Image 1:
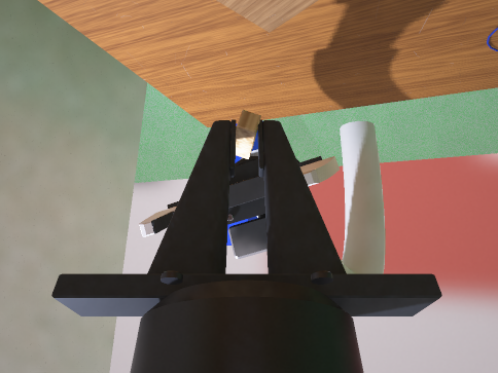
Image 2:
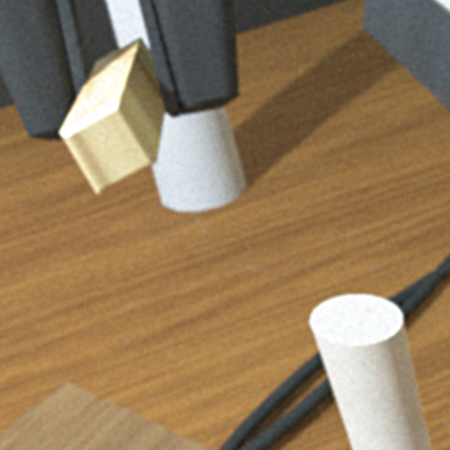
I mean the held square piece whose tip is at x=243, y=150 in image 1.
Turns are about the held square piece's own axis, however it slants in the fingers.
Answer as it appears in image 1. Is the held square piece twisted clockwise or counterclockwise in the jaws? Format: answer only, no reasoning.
clockwise
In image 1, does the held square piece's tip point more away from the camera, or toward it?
away
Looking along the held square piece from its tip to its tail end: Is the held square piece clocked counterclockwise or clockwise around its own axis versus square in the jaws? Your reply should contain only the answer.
counterclockwise
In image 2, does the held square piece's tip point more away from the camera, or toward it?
toward
